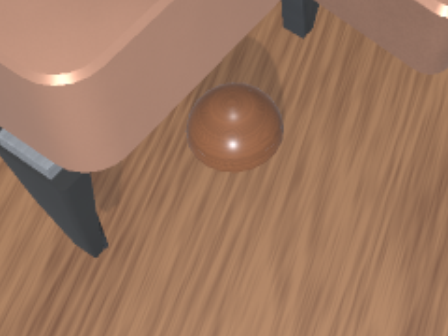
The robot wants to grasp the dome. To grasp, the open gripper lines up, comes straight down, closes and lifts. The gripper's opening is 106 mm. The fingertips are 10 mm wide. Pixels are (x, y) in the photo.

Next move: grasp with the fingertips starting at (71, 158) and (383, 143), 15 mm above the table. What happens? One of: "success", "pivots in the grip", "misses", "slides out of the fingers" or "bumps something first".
misses
